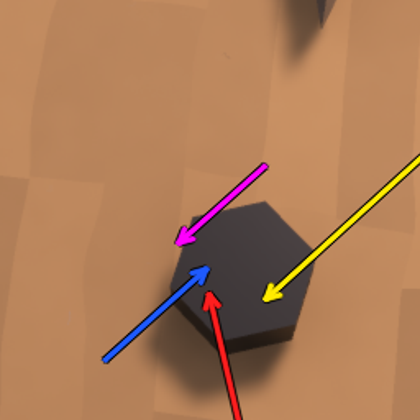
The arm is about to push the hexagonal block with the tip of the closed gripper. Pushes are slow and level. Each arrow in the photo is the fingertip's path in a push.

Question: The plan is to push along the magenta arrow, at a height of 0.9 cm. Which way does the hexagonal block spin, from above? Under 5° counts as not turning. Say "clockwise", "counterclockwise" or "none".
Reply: counterclockwise
